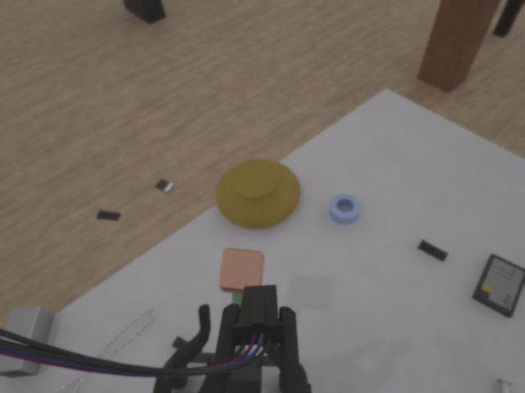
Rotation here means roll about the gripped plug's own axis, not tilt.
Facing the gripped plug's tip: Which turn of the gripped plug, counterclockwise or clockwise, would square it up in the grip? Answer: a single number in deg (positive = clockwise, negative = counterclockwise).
-7
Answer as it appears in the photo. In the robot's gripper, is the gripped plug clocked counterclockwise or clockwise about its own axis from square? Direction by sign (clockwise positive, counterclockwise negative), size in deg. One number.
-7
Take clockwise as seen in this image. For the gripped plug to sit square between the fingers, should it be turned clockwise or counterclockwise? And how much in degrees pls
7 degrees clockwise
